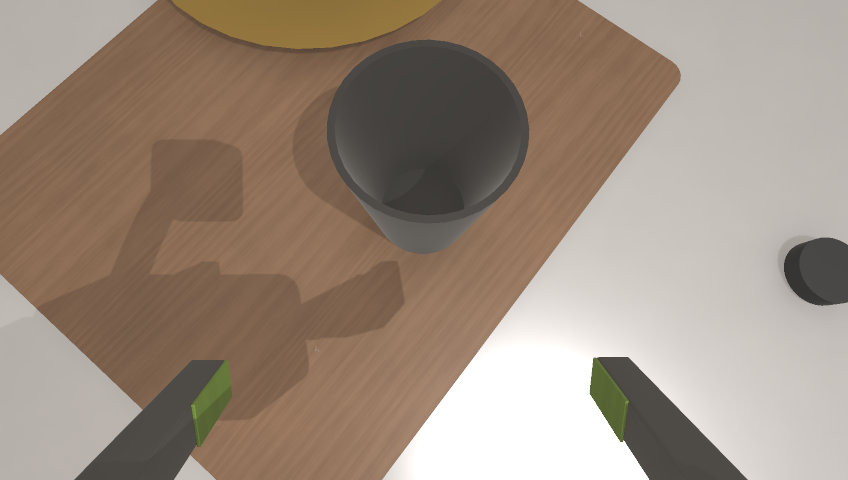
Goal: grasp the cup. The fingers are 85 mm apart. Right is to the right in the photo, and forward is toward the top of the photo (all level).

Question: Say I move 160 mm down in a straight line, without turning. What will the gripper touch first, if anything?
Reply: Nothing
